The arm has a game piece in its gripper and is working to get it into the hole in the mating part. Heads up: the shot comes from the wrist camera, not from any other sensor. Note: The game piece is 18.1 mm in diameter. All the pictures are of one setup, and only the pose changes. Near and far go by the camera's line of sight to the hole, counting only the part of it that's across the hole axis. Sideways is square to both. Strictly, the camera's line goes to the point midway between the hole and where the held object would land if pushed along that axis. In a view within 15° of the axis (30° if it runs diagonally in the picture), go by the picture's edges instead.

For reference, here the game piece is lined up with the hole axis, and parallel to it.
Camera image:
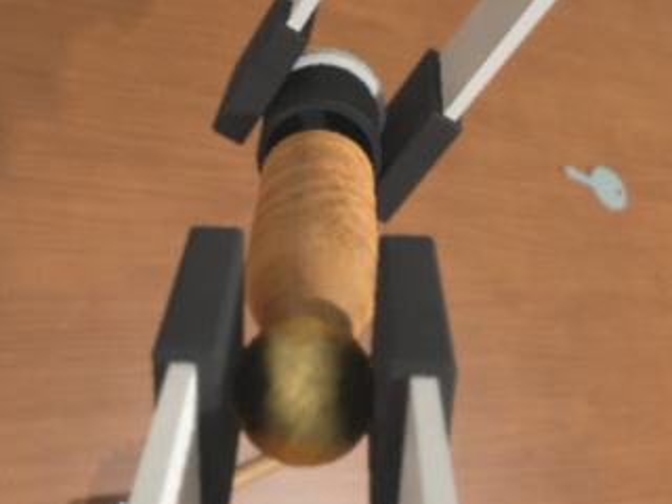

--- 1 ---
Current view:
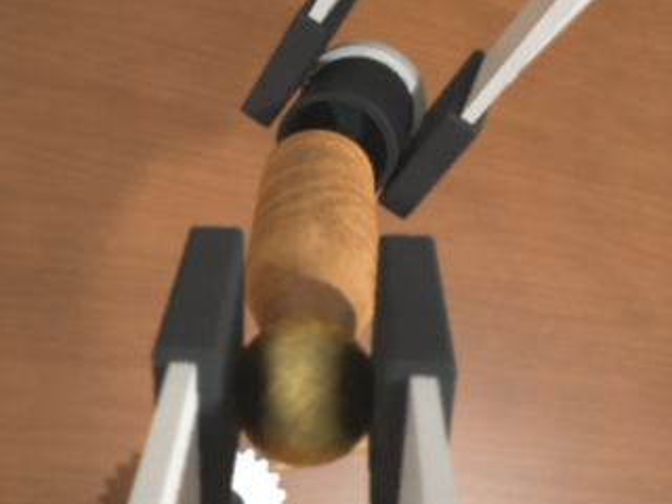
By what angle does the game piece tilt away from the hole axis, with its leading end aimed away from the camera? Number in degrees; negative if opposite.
6.9
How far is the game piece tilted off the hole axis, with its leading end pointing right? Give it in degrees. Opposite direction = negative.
-11.6
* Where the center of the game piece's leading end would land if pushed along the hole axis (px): (334, 149)

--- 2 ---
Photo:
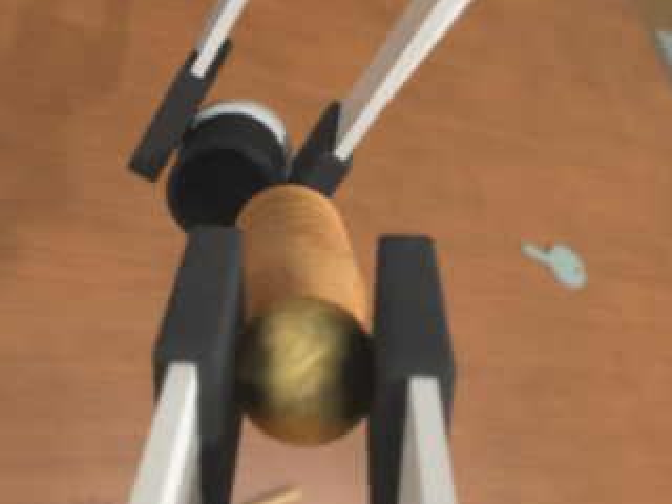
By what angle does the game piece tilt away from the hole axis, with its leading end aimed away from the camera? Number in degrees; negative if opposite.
9.0
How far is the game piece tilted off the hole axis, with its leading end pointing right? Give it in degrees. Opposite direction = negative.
-3.1
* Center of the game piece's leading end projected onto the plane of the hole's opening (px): (294, 196)

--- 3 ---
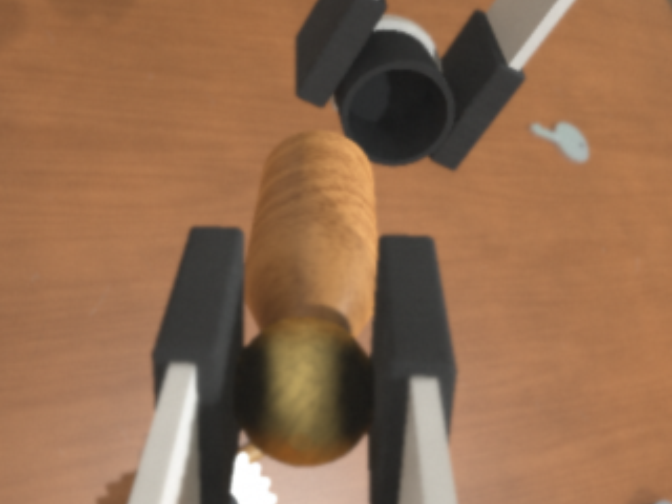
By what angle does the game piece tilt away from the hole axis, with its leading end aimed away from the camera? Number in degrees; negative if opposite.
2.5
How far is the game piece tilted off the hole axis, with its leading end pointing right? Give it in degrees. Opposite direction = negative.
5.4
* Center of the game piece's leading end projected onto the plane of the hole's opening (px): (307, 120)

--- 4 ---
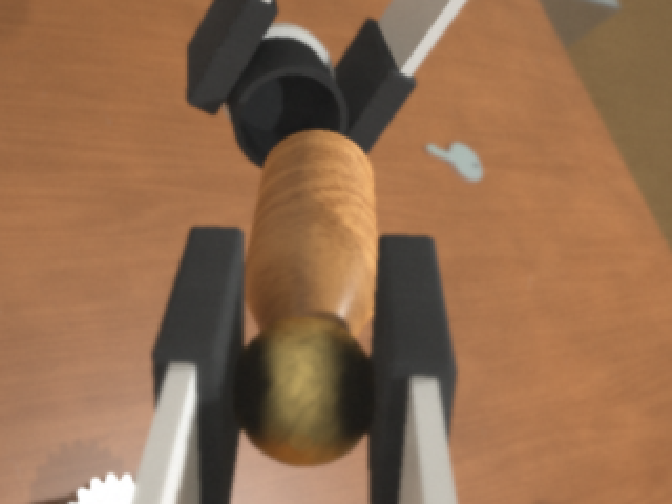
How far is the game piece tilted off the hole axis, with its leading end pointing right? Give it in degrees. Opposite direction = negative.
11.2
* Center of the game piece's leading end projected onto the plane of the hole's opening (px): (296, 129)

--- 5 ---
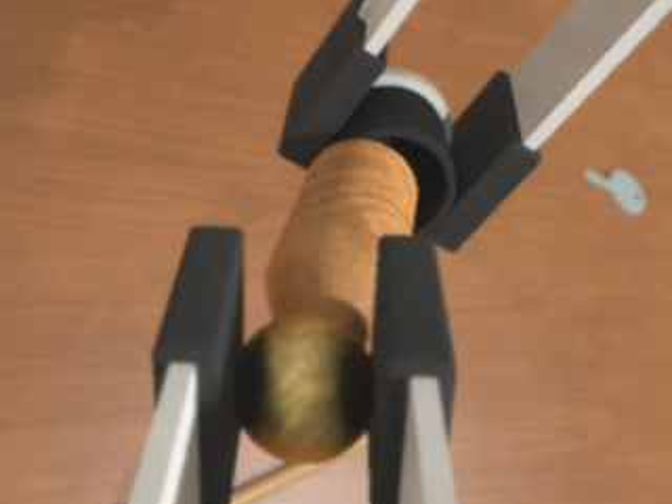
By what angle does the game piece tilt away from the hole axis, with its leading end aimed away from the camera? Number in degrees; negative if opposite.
3.6
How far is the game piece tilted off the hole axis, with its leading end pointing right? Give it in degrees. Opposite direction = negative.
7.5
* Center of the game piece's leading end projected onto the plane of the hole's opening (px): (360, 185)

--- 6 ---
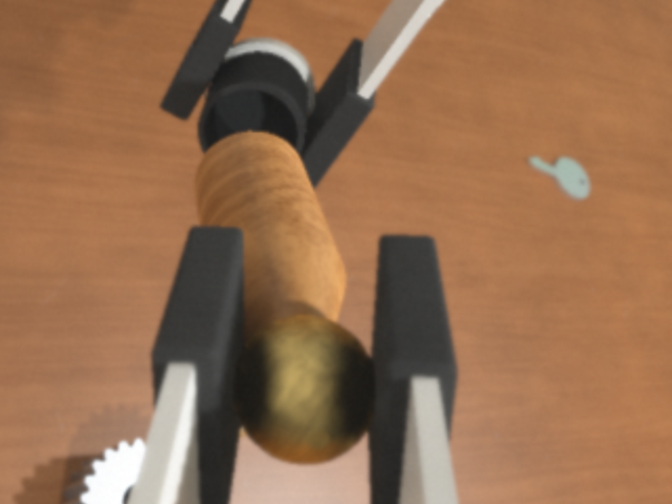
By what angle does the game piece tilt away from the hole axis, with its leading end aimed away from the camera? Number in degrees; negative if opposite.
2.9
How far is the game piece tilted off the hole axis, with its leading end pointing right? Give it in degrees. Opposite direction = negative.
-11.9
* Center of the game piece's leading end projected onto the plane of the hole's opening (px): (264, 109)

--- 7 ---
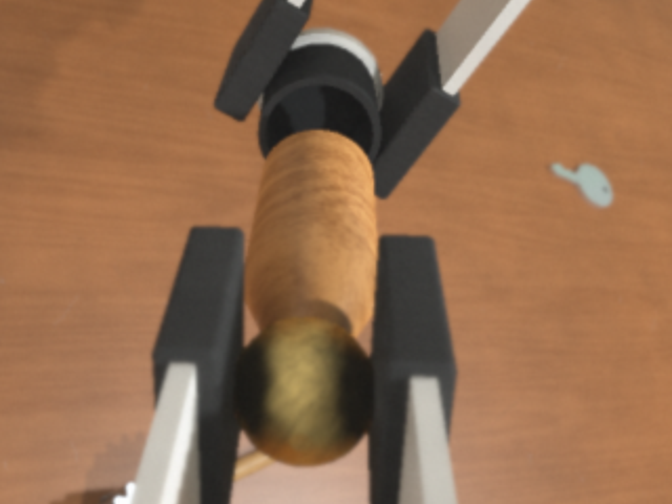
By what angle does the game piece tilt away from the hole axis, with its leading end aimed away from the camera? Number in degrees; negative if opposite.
-0.7
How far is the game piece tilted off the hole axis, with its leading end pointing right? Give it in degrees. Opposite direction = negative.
1.1
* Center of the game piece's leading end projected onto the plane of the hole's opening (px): (317, 151)
